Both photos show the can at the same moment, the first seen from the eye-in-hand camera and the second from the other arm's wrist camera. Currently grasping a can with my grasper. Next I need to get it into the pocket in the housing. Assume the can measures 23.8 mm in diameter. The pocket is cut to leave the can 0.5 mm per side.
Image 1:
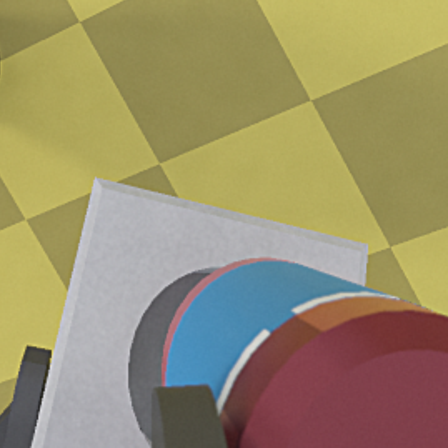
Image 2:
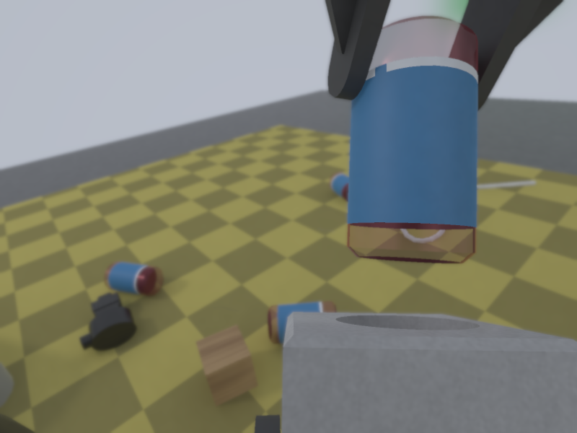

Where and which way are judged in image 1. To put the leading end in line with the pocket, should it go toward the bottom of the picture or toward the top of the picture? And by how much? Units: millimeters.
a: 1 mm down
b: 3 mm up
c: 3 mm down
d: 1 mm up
a
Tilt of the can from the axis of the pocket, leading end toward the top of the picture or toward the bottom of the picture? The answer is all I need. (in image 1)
up
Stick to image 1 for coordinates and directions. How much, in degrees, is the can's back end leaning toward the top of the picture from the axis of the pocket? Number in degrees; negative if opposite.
-8
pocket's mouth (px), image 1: x=226, y=374
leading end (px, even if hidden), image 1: x=264, y=369
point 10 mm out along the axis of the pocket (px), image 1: x=242, y=380
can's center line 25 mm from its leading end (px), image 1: x=336, y=438
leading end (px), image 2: x=407, y=259
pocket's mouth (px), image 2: x=403, y=321
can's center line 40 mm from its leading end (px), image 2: x=411, y=64
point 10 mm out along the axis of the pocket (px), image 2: x=400, y=266
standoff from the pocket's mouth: 12 mm
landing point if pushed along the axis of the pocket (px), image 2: x=410, y=320
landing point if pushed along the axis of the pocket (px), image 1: x=244, y=363
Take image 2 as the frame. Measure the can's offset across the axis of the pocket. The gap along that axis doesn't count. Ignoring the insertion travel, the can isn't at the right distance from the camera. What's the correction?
Bring it closer to the camera.
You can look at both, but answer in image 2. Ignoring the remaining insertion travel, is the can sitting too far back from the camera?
Yes.
